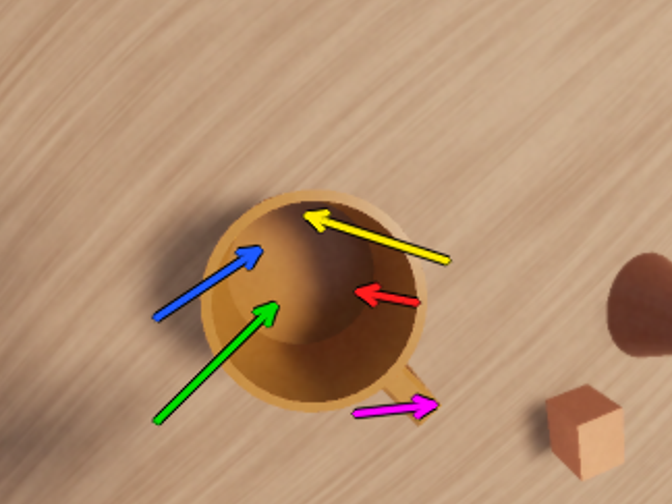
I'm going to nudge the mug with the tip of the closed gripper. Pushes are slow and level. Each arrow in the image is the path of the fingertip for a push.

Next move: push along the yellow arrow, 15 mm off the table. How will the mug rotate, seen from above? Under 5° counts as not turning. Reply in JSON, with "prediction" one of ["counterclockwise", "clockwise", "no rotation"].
{"prediction": "counterclockwise"}
